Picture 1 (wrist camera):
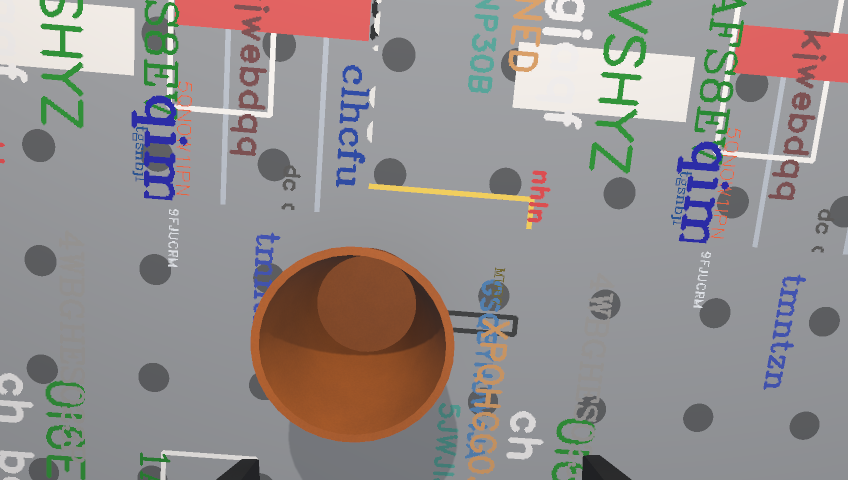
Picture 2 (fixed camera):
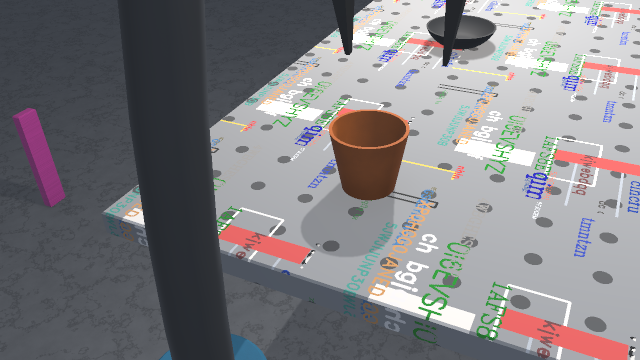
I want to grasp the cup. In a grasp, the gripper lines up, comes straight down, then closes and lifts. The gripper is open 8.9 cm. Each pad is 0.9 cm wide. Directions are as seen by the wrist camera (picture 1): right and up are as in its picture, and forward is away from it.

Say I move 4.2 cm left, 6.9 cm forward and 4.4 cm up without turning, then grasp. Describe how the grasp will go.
The fingers miss it, and close on air.

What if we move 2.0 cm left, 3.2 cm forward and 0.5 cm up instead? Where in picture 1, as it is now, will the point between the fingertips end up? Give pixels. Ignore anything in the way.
(361, 416)

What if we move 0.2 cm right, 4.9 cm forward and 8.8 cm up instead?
(427, 172)

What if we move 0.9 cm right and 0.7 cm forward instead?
(451, 460)
